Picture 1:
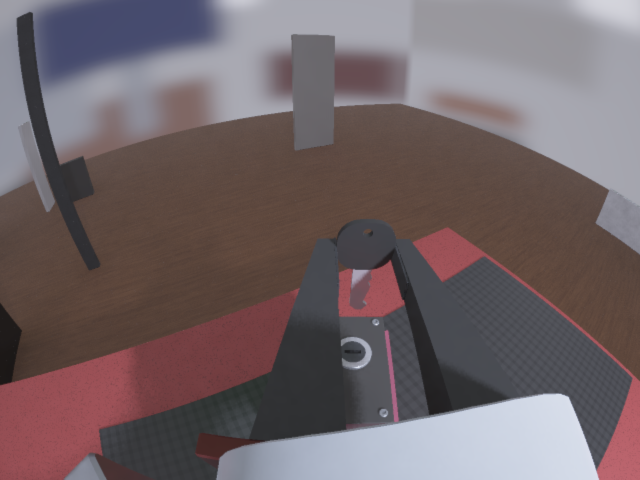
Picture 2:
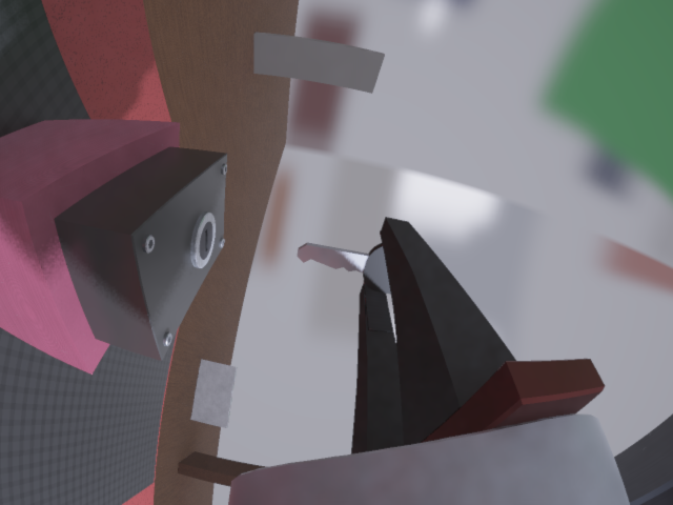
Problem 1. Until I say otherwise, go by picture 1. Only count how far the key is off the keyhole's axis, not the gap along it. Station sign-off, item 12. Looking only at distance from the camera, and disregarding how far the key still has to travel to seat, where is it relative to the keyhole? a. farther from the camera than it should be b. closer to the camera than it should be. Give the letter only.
a
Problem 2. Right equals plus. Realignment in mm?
1 mm
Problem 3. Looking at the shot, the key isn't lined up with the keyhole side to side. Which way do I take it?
Right
